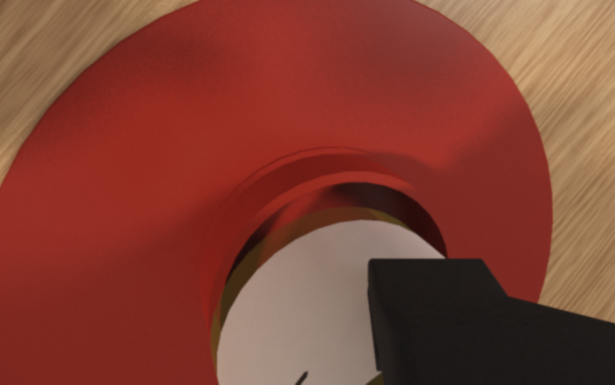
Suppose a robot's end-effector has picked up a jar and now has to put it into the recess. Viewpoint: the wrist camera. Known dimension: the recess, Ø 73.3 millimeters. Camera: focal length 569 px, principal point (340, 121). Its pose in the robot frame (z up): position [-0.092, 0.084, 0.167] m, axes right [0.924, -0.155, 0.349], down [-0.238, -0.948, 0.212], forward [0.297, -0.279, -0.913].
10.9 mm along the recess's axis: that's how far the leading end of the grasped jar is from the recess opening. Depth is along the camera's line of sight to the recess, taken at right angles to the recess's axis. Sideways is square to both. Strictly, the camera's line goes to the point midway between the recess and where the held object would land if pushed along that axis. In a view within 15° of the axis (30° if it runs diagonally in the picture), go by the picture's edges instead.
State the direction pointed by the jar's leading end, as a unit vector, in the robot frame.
[-0.02, 0.02, -1.00]
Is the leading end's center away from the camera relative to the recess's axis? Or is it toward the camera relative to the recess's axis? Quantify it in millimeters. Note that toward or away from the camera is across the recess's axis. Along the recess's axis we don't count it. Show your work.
Leading end at (328, 315), recess at (342, 298)
Gap along the axis ≈ 10.9 mm
Pushed straight in, it lands at (316, 296)
Its miss has a component of 17.5 px toward the camera
Scale that way ≈ 2.82 px/mm
Offset = 17.5 / 2.82 = 6.2 mm
=> toward, 6.2 mm
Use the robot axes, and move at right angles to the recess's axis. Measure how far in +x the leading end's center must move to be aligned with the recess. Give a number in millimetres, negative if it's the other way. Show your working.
Move right ≈ 6.0 mm, along [0.94, 0.34, 0.00]
Move away from the camera ≈ 6.2 mm, along [0.34, -0.94, 0.00]
x: 6.0 × 0.94 + 6.2 × 0.34 = 7.7 mm
=> 7.7
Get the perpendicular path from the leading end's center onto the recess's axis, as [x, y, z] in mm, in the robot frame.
[7.7, -3.8, 0.0]
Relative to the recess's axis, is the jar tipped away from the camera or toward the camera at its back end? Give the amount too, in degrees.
away, 2°
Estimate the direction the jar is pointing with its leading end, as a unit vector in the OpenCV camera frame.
[-0.37, -0.23, 0.90]
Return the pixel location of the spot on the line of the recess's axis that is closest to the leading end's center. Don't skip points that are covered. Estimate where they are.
(356, 317)
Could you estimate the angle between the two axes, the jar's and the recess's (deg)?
2°
